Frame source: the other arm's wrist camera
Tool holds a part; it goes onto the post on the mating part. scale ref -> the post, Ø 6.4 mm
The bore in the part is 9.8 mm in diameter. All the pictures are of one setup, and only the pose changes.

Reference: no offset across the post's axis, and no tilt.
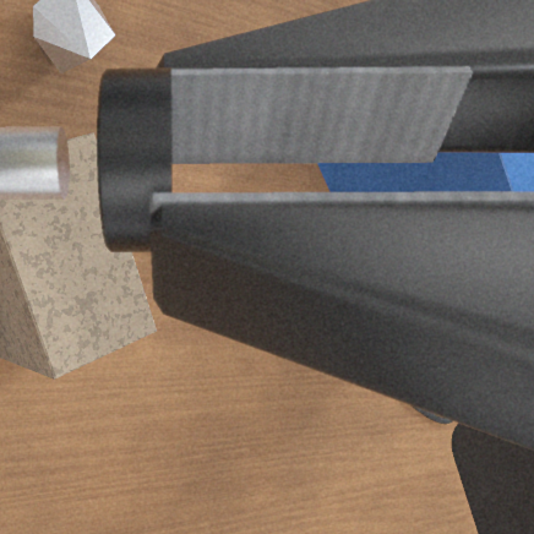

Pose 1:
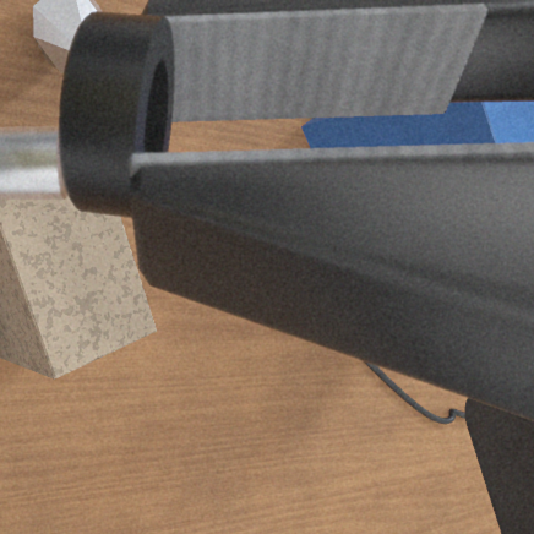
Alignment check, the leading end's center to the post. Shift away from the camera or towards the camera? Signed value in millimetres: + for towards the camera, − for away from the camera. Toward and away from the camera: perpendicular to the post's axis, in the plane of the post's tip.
-2.8

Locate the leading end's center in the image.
(89, 115)

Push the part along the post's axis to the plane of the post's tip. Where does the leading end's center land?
(55, 116)

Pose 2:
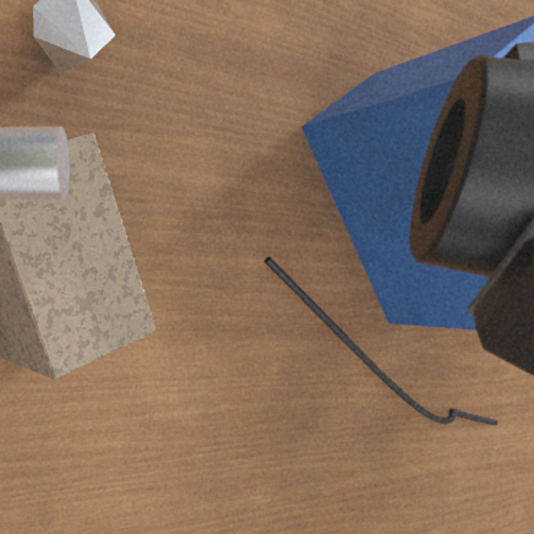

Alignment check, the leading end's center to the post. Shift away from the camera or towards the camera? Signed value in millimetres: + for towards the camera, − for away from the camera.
-6.3

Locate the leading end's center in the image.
(440, 162)

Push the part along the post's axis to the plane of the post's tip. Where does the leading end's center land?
(49, 164)

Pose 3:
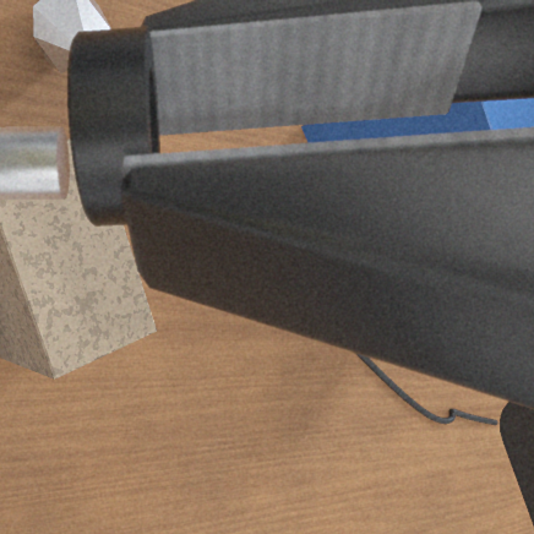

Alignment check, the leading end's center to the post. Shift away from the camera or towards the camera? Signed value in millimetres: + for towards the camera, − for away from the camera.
-2.1

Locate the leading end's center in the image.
(87, 132)

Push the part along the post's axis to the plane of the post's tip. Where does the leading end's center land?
(57, 133)
